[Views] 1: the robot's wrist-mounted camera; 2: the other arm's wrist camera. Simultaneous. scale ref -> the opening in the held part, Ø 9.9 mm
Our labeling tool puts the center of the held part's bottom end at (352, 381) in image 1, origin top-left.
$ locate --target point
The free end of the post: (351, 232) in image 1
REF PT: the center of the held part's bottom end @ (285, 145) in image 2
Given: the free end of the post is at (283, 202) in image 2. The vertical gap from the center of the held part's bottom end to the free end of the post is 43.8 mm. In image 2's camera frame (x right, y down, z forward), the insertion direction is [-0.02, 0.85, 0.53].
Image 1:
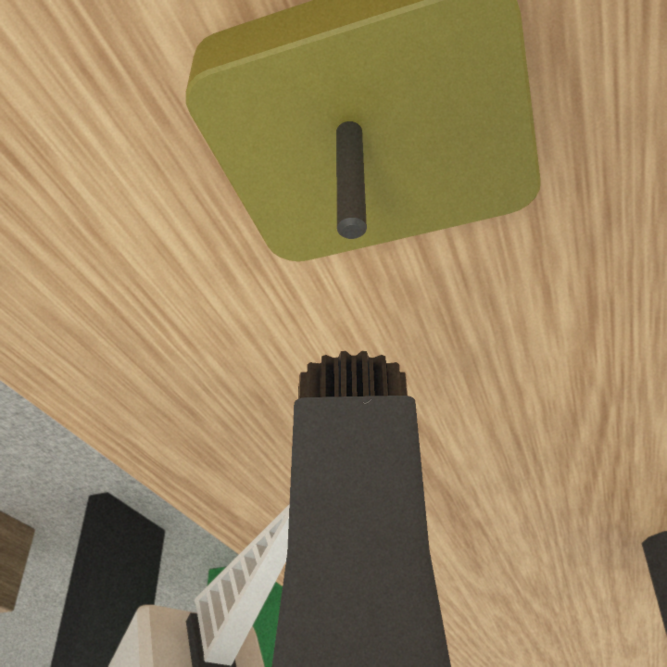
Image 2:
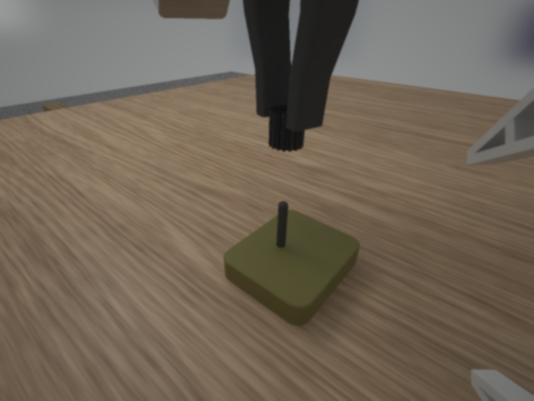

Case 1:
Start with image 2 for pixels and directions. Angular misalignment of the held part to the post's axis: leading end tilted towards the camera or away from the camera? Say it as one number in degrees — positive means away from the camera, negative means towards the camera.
0
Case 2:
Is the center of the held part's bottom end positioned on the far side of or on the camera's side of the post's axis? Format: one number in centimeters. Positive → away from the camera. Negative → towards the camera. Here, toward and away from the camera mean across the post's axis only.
-0.04
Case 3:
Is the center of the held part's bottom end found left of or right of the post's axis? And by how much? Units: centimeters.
Left, 0.06 cm
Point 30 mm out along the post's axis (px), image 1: (354, 328)
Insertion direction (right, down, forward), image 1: [0.00, -0.80, 0.60]
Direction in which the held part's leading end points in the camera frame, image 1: [0.00, -0.80, 0.61]
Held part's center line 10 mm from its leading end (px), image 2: (286, 129)
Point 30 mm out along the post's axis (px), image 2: (285, 164)
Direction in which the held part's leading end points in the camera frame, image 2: [-0.02, 0.85, 0.53]
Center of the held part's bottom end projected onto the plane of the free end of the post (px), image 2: (282, 202)
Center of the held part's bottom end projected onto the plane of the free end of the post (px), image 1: (349, 232)
